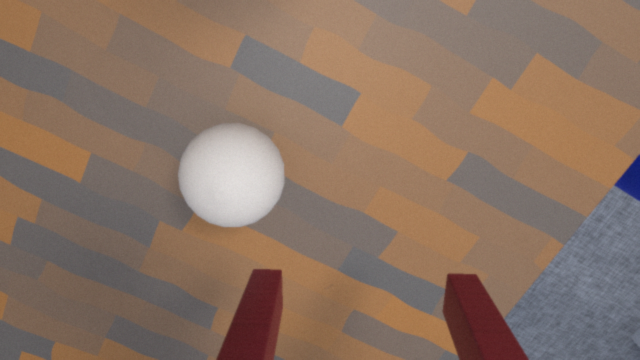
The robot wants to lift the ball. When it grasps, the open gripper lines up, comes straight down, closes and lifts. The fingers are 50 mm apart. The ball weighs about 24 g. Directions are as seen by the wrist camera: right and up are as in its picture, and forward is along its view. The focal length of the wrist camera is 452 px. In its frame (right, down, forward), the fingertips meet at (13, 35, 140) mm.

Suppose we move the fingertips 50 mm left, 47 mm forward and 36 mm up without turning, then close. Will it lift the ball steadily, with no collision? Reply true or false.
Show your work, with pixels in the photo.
Open fingertips: (172, 174) and (292, 176)
Their height above the table: 19 mm
Way in: clear.
The fingers overlap it by 23 mm from their tips.
Width at the pads: 41 mm
Once gripped, the pads press on it head-on.
Weight: about 24 g
Center of mass: (232, 175), 1 mm horizontally from the middle of where it's gripped
The pads can hold that.
Answer: true
